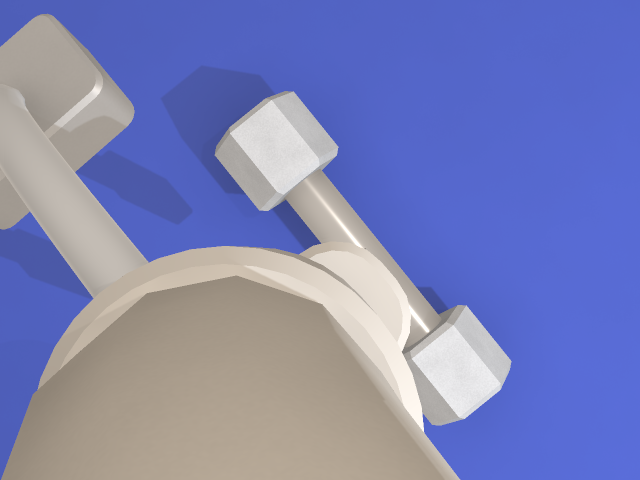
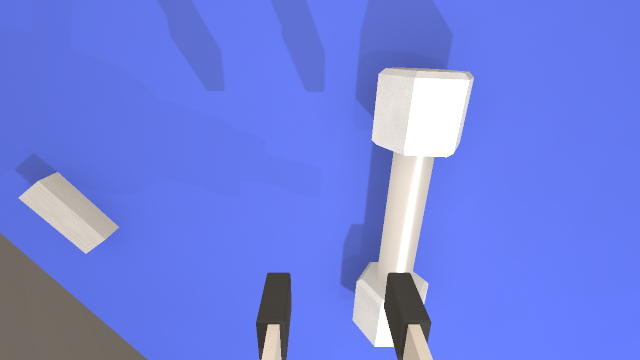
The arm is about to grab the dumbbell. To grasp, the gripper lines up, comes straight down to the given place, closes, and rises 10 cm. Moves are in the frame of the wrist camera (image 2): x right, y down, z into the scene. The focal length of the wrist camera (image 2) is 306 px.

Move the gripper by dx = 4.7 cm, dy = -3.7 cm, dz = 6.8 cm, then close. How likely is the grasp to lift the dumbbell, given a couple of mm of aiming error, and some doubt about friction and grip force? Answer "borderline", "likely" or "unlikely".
likely

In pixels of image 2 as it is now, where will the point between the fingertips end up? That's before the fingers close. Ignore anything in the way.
(402, 197)

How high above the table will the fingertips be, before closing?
1.6 cm

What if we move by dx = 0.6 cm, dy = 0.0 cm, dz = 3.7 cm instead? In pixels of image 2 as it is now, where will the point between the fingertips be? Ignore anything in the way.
(344, 266)

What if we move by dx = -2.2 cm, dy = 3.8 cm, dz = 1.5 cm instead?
(292, 356)
